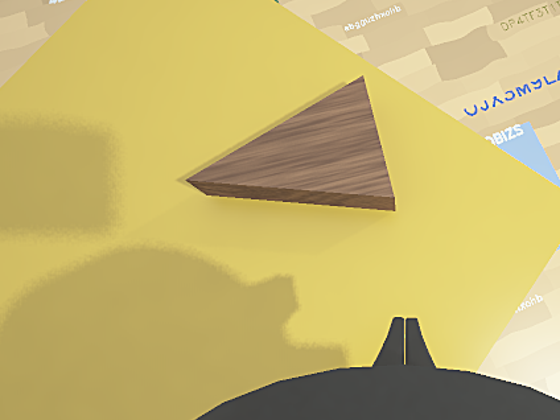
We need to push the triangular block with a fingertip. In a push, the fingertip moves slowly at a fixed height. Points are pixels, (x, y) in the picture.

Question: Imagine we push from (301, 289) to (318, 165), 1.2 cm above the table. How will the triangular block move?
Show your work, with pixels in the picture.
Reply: In the picture, it goes mostly up.
The center of mass is at (319, 159).
The push's line passes through the center of mass.
Pushing up, through the center of mass, slides it with almost no turn.
Answer: It slides along with almost no turn.
